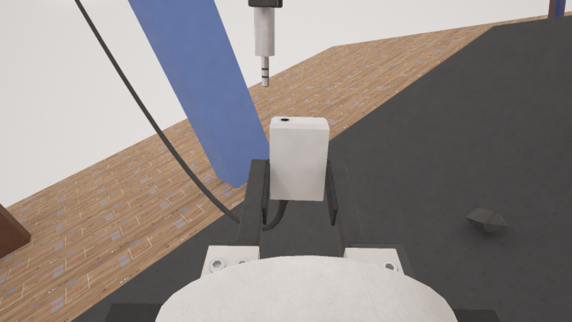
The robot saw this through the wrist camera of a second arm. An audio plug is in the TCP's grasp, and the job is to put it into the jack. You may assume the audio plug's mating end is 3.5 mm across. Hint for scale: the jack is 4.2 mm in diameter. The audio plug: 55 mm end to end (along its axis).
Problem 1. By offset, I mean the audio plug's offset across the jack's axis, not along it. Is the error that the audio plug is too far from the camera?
Yes
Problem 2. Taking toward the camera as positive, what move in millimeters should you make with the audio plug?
4 mm
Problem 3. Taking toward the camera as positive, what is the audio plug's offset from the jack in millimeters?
-4 mm
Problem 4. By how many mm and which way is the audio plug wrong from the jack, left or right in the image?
9 mm left
